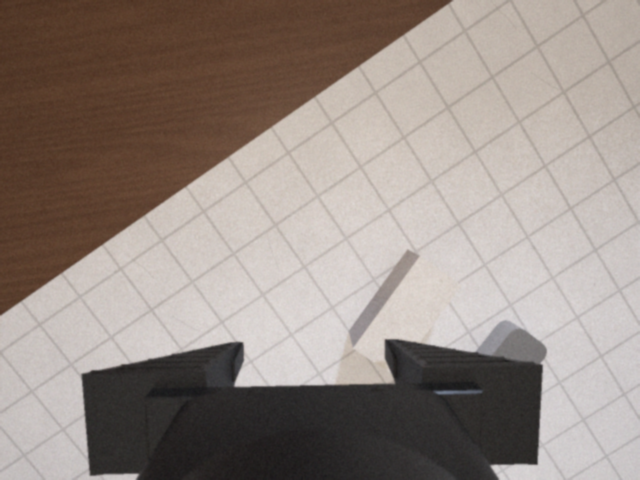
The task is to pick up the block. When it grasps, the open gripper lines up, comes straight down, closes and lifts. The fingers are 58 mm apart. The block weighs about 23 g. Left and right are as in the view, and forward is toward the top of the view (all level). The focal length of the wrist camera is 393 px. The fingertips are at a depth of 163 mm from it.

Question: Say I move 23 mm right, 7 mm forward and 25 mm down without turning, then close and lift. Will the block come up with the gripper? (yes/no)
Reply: no

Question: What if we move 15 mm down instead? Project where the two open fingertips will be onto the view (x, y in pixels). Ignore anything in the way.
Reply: [249, 338] and [378, 336]

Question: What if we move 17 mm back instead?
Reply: [244, 389] and [383, 386]
